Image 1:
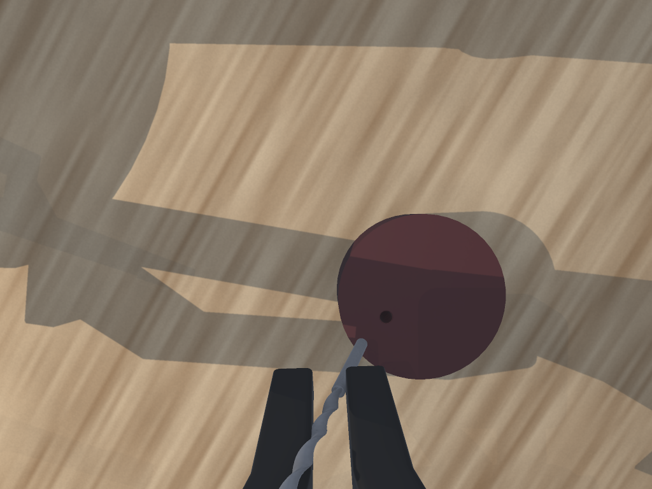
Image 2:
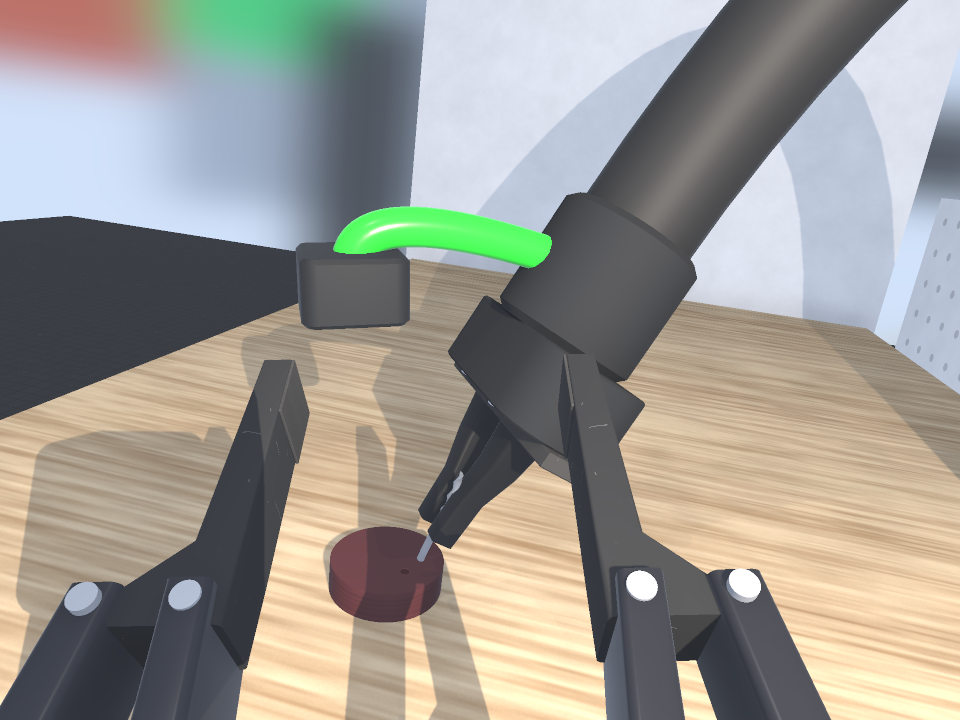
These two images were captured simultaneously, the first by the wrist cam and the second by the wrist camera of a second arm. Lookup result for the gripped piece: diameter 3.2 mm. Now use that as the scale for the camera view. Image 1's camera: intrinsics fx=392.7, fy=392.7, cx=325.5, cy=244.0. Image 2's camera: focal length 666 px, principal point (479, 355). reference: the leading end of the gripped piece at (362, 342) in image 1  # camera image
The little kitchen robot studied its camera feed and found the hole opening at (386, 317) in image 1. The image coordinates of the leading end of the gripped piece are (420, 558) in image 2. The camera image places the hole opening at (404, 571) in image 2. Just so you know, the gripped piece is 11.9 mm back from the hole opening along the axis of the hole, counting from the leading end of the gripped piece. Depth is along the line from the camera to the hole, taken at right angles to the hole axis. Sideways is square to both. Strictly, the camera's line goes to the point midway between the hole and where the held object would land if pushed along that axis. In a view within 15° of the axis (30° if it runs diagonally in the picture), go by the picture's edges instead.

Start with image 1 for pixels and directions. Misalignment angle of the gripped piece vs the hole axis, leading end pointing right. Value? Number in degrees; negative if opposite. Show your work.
Leading end at (362, 342)
30 mm back along its center line: (329, 409)
If it were straight, that would be at (376, 390)
The difference has a component of 51.3 px left
At about 4.79 px/mm, that's 51.3 / 4.79 = 10.7 mm
Its tail end leans asin(10.7 / 30) = 21° that way, so its leading end points right
Answer: 21
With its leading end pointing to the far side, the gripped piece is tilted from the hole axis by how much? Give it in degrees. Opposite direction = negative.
-1
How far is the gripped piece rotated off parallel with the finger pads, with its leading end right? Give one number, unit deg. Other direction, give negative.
19
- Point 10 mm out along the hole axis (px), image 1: (391, 326)
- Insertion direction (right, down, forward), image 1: [0.00, -0.08, 1.00]
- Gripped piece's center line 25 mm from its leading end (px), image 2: (438, 521)
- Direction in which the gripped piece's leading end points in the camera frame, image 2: [-0.35, 0.78, 0.51]
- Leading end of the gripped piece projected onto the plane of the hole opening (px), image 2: (417, 582)
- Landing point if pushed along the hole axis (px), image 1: (358, 330)
